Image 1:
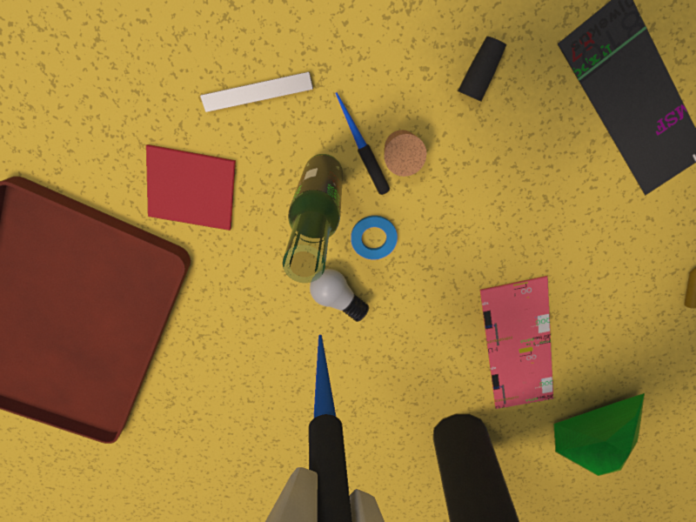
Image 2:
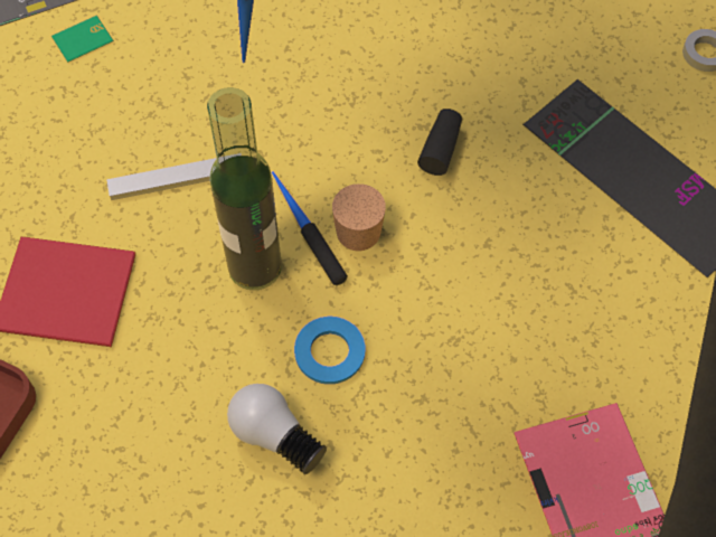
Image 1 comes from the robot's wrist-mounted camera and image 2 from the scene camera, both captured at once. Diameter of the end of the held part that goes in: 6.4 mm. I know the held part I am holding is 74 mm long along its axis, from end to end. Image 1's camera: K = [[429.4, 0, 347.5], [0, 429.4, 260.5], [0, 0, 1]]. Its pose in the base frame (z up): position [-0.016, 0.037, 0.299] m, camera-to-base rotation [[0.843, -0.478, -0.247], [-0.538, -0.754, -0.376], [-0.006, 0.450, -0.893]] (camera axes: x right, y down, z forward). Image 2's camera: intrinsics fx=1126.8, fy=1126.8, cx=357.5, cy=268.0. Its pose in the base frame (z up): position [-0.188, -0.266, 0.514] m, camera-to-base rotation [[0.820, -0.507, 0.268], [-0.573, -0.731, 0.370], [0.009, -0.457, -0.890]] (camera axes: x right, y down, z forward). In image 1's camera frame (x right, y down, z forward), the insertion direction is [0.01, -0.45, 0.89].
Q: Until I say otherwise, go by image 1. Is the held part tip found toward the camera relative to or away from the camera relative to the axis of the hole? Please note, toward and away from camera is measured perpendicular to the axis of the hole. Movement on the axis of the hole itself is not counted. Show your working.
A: Image 1: tip at [320, 335], hole at [303, 264]
Image 2: tip at [243, 61], hole at [229, 105]
Let g be the gap along the axis, d the offset away from image 1's camera, and s the offset to the right in image 1
s ≈ 10.2 mm
In image 1 it looks 22.8 mm out along the axis: 0.47 g + 0.88 d - 0.05 s = 22.8
In image 2 it looks 15.0 mm out along the axis: 0.59 g - 0.77 d - 0.25 s = 15.0
Solving: g = 37.9 mm, d = 6.2 mm
Answer: Away
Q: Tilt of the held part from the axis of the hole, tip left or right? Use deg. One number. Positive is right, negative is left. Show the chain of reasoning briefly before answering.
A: Tip at [320, 335]
50 mm back along its center line: [327, 462]
If it were straight, that would be at [306, 462]
The difference has a component of 20.4 px right
At about 4.17 px/mm, that's 20.4 / 4.17 = 4.9 mm
Its tail end leans asin(4.9 / 50) = 6° that way, so its tip points left
Answer: -6
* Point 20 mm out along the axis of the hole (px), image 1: [298, 288]
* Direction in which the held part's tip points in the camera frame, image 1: [-0.09, -0.45, 0.89]
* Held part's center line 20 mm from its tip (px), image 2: [244, 26]
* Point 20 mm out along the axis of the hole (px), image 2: [224, 74]
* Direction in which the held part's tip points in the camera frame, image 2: [-0.11, 0.45, 0.88]
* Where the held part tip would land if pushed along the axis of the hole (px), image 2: [251, 121]
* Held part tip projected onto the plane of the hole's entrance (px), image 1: [326, 281]
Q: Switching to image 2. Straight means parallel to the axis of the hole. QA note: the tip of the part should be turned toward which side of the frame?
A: Right
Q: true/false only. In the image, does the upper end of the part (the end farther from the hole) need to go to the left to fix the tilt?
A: true
